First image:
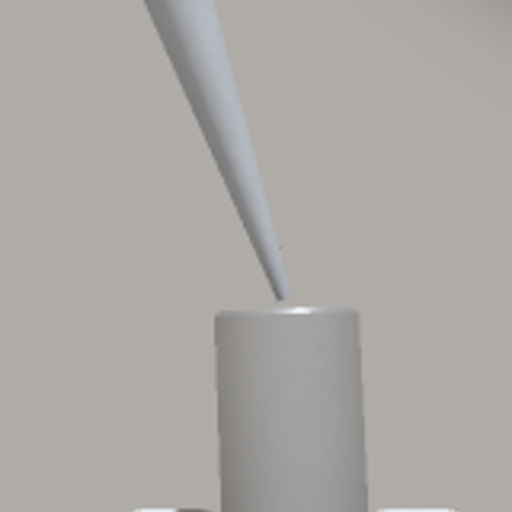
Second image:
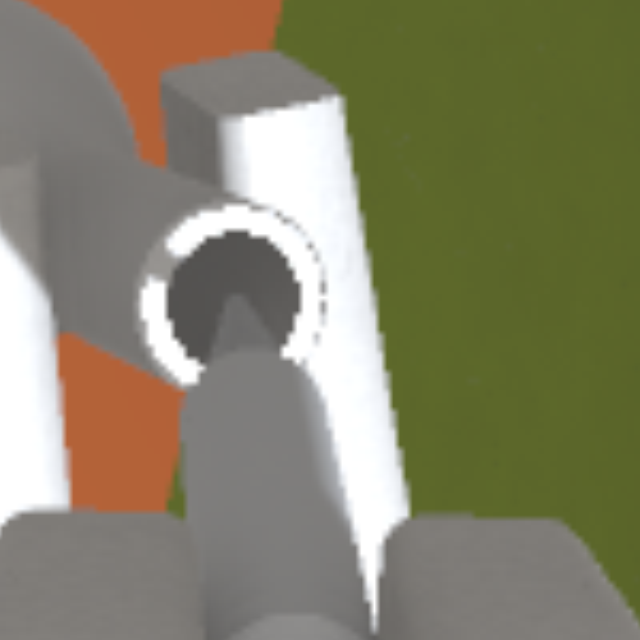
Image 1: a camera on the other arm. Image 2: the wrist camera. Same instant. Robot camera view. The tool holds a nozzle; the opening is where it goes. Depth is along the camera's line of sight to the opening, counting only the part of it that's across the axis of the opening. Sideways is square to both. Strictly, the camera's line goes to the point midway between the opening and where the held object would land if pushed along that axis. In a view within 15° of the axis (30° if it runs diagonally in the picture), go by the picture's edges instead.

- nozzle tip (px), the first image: [284, 299]
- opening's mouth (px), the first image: [286, 309]
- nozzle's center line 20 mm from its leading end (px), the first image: [200, 59]
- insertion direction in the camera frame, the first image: [0.04, 0.99, -0.16]
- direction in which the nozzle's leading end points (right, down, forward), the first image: [0.33, 0.93, -0.15]
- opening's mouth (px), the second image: [233, 302]
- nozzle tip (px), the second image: [236, 304]
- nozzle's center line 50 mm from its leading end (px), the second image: [267, 519]
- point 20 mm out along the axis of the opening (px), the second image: [356, 356]
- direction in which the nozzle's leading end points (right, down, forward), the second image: [-0.02, -0.01, 1.00]
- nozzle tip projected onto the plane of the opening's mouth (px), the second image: [232, 303]
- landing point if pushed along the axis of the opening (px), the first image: [285, 309]

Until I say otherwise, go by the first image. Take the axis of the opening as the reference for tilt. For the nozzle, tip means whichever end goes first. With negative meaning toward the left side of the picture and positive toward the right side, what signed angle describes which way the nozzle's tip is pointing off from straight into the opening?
+17.3°

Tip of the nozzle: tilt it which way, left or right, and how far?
17.3° to the left

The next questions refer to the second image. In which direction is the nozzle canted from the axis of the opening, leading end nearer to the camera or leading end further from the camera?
further

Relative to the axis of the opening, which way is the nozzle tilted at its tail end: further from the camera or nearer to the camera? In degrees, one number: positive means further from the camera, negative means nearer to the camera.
-14.5
